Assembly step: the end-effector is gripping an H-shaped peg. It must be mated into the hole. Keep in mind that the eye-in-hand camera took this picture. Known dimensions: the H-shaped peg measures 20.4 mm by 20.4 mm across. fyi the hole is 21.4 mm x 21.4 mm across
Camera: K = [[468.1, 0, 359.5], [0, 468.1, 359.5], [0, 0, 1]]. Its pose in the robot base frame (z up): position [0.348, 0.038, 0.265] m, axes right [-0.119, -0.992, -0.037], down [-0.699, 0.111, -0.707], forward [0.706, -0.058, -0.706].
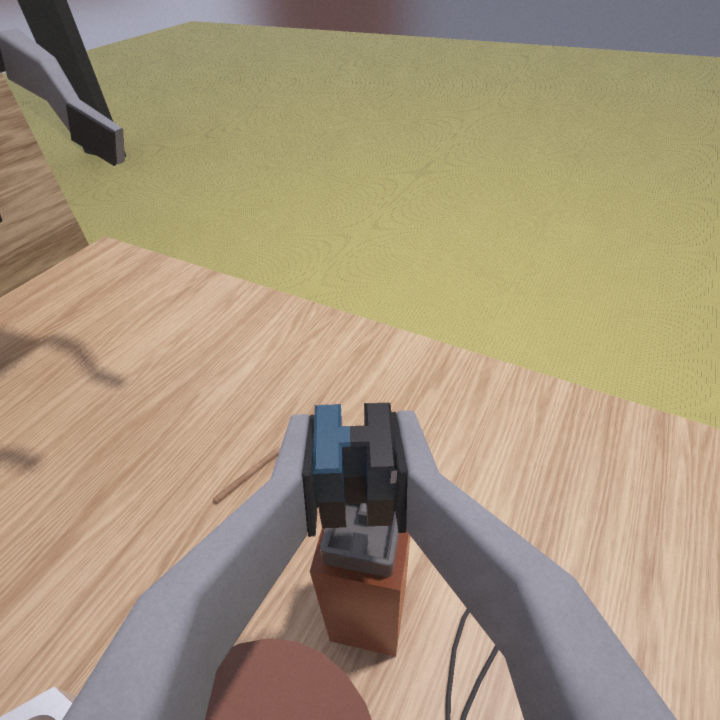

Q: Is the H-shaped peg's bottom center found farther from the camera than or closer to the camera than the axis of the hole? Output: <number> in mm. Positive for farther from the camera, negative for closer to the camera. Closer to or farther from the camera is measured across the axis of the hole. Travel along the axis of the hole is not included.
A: -7
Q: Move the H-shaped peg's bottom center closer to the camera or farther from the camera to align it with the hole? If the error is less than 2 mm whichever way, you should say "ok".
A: Farther
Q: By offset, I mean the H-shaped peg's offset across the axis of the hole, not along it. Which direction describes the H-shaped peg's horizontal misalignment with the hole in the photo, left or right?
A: Left
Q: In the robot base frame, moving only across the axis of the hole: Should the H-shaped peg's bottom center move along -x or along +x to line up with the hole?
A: +x
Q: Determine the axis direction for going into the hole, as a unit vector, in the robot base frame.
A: [0.00, 0.00, -1.00]
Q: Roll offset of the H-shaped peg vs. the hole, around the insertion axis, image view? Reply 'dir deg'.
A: ccw 14
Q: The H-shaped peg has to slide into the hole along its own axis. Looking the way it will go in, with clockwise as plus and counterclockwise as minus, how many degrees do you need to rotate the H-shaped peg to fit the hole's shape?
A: +14°
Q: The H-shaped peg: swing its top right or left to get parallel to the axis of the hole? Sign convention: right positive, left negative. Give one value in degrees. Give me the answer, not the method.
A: -1
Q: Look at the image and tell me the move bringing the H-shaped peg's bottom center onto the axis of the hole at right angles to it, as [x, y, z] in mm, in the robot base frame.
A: [6.6, -2.0, 0.0]
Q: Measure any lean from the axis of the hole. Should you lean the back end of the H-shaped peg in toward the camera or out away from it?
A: away
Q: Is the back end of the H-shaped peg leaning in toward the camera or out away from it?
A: toward
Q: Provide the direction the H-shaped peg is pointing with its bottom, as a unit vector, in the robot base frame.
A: [0.06, 0.02, -1.00]
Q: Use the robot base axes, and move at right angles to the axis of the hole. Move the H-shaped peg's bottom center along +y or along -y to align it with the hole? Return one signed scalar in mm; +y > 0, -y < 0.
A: -2
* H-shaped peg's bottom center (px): [355, 495]
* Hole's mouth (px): [362, 523]
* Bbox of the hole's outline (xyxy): [327, 493, 396, 556]
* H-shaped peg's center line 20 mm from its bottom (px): [354, 463]
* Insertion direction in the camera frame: [0.04, 0.71, 0.71]
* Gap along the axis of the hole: 33 mm
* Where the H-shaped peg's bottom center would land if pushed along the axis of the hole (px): [359, 541]
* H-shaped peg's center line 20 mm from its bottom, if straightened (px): [352, 459]
